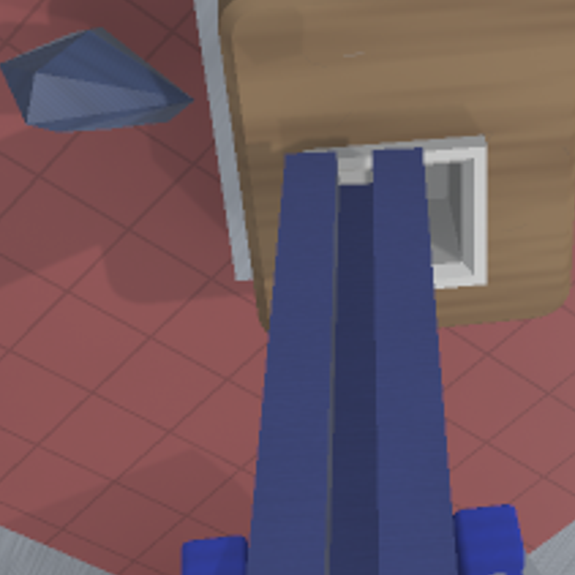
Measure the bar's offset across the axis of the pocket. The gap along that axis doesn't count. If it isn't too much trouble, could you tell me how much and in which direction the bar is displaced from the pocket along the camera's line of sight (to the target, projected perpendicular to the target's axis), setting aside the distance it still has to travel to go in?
11.8 mm toward the camera

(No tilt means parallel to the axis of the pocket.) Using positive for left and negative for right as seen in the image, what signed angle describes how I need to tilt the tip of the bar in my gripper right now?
4°

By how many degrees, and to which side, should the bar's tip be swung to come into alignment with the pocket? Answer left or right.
4 degrees, left

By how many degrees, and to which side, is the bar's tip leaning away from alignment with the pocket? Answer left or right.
4 degrees, right

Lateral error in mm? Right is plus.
-6.0 mm

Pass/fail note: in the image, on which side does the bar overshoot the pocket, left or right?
Left

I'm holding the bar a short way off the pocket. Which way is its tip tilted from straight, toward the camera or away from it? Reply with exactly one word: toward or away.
away

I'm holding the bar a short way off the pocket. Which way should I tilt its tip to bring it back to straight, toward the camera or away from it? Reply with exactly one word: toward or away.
toward
